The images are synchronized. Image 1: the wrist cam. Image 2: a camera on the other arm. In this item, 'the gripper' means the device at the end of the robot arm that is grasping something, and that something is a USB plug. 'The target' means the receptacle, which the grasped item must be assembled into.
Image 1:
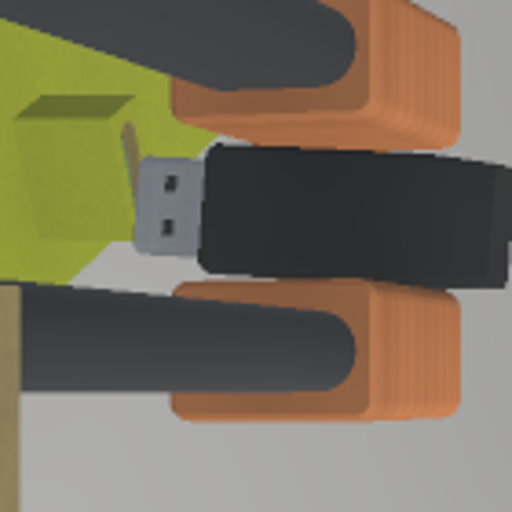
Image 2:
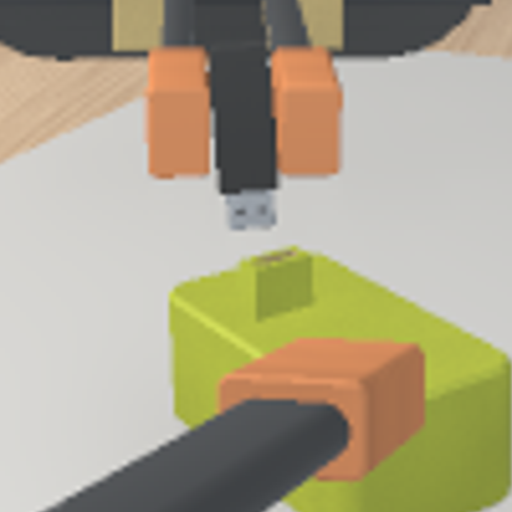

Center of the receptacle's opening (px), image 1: (134, 168)
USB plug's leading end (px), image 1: (141, 205)
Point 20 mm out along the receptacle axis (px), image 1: (348, 170)
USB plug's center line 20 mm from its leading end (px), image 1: (358, 218)
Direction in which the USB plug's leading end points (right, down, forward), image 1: [-0.93, -0.08, 0.37]
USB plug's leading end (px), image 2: (252, 226)
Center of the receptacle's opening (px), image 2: (275, 257)
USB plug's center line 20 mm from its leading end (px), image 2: (243, 115)
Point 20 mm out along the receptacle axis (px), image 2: (271, 146)
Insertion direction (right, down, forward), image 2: [0.01, 0.97, 0.25]
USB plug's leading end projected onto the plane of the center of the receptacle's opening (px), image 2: (253, 246)
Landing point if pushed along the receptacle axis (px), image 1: (102, 204)

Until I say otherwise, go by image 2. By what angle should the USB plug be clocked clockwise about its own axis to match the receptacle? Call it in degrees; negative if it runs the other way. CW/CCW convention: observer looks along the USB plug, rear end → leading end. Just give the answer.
-28.3

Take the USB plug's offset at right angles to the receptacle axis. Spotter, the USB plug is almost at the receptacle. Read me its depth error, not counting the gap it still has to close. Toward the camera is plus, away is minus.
-5.7 mm

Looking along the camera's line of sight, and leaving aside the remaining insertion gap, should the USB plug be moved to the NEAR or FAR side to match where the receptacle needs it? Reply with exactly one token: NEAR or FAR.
NEAR

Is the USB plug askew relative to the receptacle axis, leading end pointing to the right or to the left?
Right
